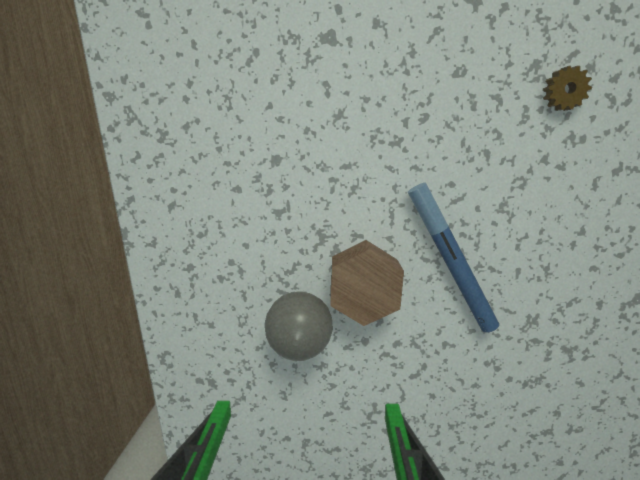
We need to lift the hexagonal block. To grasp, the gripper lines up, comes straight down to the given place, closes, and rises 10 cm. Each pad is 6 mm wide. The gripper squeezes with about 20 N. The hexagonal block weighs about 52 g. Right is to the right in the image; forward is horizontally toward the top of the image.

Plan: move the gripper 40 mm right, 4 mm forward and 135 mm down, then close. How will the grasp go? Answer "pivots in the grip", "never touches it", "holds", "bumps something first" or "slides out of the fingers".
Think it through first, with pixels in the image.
Open fingertips: [325, 289] and [412, 290]
Their height above the table: 35 mm
Way in: clear.
Between the pads: nothing. They close 3 mm short of it.
Answer: never touches it

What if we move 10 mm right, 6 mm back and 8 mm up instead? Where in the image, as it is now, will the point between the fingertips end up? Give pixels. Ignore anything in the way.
[329, 435]

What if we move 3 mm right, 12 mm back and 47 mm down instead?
[317, 371]

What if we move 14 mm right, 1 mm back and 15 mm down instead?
[338, 390]

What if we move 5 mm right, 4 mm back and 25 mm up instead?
[316, 464]

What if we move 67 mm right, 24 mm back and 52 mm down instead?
[427, 386]

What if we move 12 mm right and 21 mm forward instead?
[334, 367]

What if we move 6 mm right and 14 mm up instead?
[320, 432]

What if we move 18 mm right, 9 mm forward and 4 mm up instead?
[349, 398]
